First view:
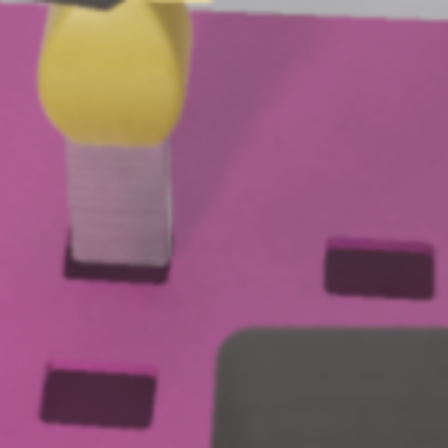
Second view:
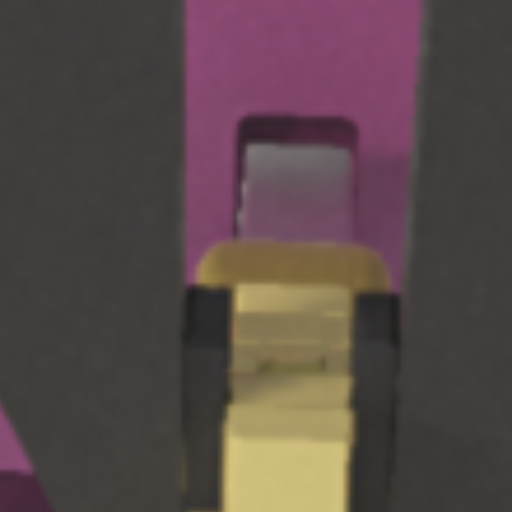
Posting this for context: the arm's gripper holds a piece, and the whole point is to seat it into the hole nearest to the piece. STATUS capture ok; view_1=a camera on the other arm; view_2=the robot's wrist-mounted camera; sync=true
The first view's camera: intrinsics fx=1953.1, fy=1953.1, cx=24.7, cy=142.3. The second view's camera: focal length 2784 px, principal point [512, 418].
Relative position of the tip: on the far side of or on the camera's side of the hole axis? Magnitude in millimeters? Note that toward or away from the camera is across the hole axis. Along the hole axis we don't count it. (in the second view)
0.6 mm to the far side
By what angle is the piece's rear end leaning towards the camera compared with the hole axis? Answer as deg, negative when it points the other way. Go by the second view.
0
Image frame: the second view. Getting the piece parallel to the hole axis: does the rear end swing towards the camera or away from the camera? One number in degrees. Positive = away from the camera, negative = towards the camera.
0
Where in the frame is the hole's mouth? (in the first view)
[118, 253]
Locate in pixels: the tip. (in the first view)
[123, 240]
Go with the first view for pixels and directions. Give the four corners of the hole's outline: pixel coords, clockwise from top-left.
[69, 221], [175, 227], [168, 285], [59, 279]
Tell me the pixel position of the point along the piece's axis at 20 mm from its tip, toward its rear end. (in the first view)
[117, 99]
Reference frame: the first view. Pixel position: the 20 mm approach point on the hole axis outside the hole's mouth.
[111, 114]
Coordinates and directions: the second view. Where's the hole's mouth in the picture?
[295, 195]
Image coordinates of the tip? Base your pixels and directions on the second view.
[296, 214]
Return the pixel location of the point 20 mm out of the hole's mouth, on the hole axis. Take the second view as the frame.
[291, 310]
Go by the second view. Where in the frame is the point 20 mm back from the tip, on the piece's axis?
[292, 332]
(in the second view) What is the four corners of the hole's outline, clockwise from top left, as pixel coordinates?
[236, 112], [360, 117], [353, 275], [232, 270]
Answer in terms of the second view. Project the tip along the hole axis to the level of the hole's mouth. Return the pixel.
[296, 203]
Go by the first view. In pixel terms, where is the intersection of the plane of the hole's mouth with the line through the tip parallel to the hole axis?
[124, 252]
